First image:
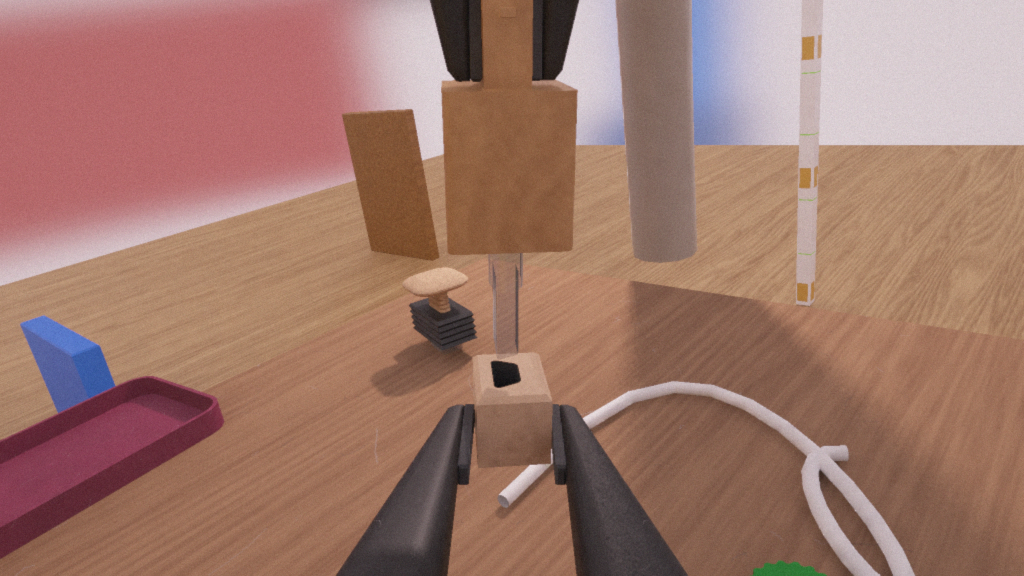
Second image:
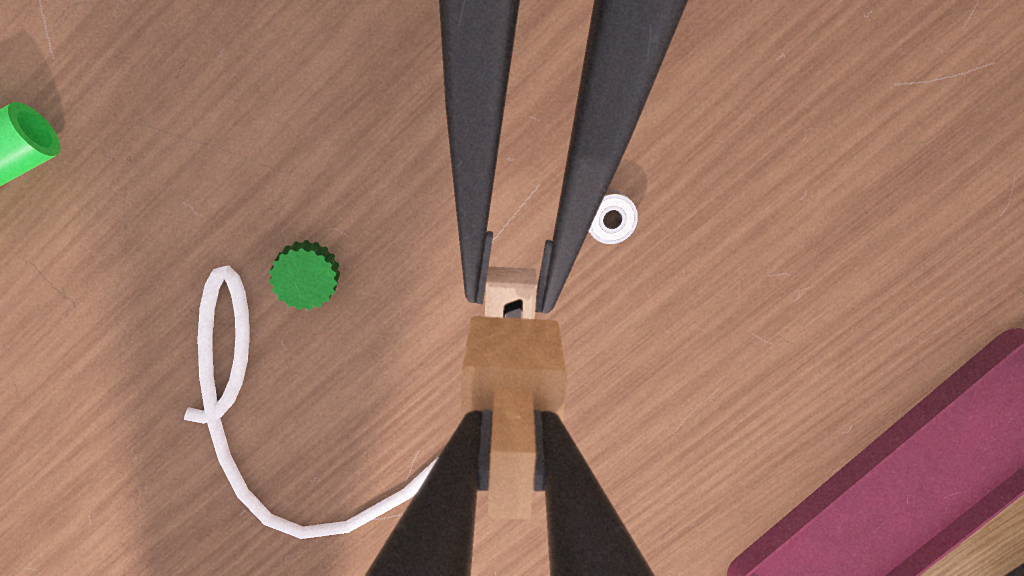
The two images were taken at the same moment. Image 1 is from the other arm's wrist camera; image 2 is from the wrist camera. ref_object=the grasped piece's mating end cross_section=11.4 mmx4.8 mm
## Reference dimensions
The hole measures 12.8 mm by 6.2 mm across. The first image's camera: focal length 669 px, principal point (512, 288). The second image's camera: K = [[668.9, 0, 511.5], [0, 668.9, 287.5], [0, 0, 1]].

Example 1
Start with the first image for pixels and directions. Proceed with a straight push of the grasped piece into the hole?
Yes. It's lined up and straight, so push it straight in.
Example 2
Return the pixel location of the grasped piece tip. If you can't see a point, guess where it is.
(505, 347)
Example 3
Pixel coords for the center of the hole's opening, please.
(505, 373)
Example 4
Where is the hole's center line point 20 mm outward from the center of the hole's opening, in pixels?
(505, 289)
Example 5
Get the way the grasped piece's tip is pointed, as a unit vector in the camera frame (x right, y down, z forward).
[0.00, 0.93, 0.36]
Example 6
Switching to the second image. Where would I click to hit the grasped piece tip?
(512, 324)
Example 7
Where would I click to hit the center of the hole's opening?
(512, 317)
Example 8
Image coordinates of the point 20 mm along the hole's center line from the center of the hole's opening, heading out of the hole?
(512, 344)
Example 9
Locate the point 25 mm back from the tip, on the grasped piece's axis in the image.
(512, 361)
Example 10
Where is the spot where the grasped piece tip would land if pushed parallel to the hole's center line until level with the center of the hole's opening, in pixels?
(512, 316)
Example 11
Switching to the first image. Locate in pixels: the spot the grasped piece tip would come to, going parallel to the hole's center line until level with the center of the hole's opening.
(505, 373)
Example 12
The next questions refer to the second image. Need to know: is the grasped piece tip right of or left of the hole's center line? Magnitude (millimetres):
0.0 mm
